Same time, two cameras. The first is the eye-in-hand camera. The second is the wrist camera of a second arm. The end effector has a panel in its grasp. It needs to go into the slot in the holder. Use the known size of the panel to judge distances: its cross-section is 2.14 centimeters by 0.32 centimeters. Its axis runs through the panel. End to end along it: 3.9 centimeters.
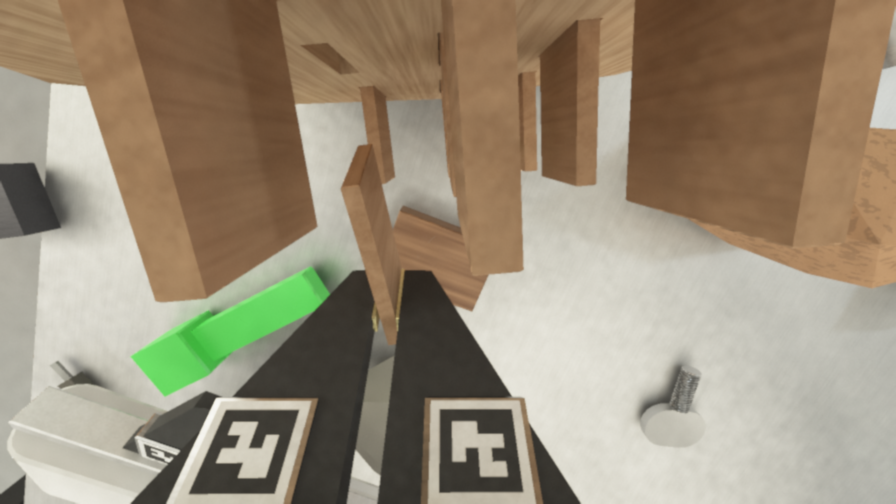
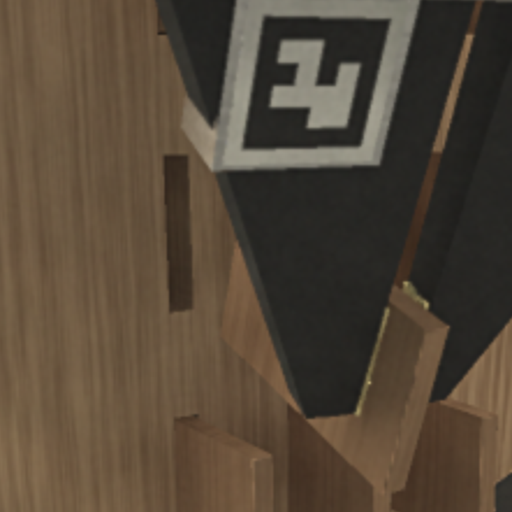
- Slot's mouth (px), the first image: (335,61)
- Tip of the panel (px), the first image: (358,162)
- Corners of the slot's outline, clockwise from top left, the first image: (299,45), (327,42), (360,72), (340,74)
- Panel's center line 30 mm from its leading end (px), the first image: (390,283)
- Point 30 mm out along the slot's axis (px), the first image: (361,232)
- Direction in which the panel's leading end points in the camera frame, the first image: [-0.11, -0.81, -0.57]
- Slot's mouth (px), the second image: (178,234)
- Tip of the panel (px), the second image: (241,262)
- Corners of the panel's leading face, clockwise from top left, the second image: (244,186), (265,185), (239,332), (219,335)
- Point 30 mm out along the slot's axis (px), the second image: (285,257)
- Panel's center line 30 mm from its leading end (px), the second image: (369,374)
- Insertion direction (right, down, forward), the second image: [-0.53, -0.25, 0.81]
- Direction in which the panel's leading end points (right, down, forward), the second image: [-0.54, -0.54, 0.65]
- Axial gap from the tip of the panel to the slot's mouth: 17.1 mm
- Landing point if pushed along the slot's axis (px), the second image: (185,249)
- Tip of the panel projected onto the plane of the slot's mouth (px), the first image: (343,63)
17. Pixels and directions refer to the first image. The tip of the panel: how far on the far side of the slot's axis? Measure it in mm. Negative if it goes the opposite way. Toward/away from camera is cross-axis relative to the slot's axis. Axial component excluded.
1.8
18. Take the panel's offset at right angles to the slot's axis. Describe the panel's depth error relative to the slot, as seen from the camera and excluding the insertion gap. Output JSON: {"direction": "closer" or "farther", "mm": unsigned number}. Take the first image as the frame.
{"direction": "farther", "mm": 1.8}
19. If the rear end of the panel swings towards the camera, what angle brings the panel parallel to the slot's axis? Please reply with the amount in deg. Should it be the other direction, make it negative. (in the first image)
18
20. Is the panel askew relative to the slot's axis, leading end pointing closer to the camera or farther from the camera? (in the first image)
Closer
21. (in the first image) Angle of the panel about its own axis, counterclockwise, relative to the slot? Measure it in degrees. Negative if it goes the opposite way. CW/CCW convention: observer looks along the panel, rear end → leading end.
-1
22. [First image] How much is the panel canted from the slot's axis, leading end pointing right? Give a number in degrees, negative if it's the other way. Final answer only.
-6
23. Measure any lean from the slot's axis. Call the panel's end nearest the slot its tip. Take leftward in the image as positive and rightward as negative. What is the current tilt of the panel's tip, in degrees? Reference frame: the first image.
6°
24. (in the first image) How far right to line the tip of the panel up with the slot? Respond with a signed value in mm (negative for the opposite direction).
-1.4
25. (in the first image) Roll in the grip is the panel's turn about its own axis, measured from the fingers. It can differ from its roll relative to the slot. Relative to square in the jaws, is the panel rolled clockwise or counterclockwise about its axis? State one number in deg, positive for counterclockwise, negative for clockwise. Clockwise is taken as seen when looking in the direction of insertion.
-3
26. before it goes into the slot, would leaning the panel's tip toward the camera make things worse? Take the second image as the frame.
yes
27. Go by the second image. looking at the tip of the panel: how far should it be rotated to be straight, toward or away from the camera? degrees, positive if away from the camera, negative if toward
+7°
